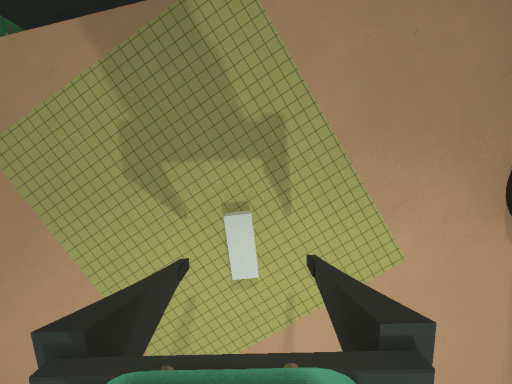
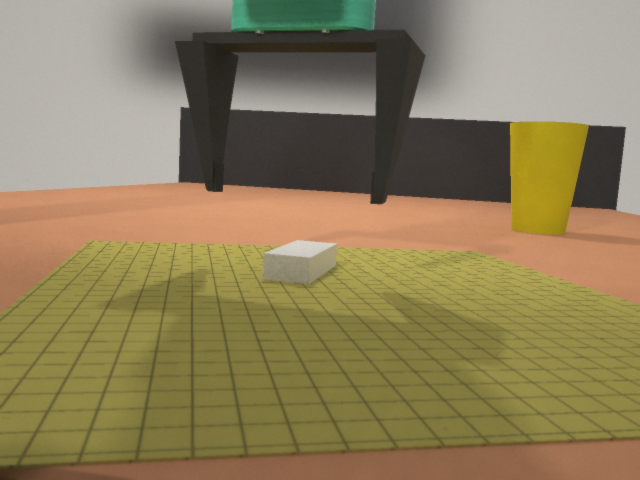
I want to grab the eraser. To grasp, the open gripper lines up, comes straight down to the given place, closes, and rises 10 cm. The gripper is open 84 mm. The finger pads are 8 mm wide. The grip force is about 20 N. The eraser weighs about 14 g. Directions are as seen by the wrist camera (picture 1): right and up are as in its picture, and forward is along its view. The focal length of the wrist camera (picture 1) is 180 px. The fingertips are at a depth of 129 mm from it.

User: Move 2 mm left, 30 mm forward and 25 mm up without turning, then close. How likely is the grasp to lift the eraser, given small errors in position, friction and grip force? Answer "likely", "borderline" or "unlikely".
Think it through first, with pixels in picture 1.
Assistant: Open fingertips: [199, 221] and [293, 218]
Their height above the table: 6 mm
Way in: clear.
The fingers overlap it by 7 mm from their tips.
Width at the pads: 22 mm
Once gripped, the pads press on it head-on.
Weight: about 14 g
Center of mass: [242, 244], 23 mm horizontally from the middle of where it's gripped
The pads can hold that.
Answer: likely

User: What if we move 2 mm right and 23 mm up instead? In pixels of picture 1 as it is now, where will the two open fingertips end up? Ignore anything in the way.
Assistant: [191, 231] and [308, 227]

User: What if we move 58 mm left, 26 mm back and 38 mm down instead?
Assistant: [73, 346] and [217, 343]
